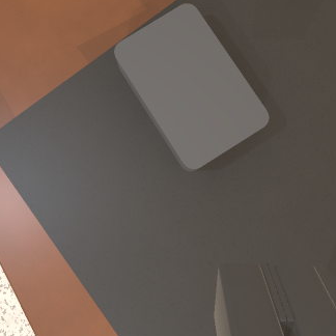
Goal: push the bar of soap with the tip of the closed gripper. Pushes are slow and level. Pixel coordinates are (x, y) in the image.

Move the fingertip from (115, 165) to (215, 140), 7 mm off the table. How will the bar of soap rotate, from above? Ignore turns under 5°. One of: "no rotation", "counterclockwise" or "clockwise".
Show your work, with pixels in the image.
In the image, it goes mostly right.
The center of mass is at (188, 89).
The push's line passes below the center of mass.
Pushing right, below the center of mass, turns it counterclockwise.
Answer: counterclockwise
